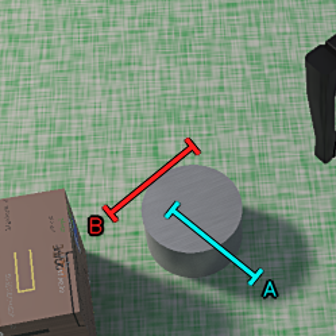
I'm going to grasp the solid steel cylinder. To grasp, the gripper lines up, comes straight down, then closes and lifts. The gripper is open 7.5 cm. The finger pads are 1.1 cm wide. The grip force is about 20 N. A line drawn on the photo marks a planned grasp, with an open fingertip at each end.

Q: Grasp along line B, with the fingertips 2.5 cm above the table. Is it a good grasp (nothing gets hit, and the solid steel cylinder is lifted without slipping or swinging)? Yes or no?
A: No
